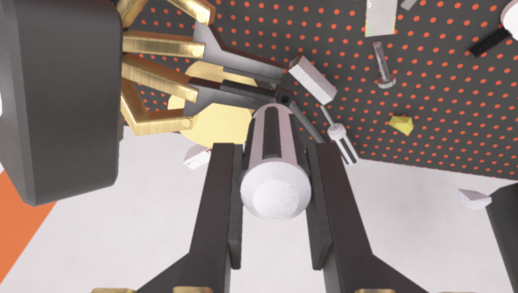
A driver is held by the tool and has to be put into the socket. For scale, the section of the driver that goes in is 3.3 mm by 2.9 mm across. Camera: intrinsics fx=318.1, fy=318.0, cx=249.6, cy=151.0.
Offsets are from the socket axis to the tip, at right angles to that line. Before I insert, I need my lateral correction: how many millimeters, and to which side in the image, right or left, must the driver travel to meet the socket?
5.5 mm, right
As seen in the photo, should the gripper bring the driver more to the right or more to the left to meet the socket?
It should bring it more to the right.
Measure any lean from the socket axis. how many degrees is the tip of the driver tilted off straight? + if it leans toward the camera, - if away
-2°
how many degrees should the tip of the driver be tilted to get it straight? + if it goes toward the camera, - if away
+2°
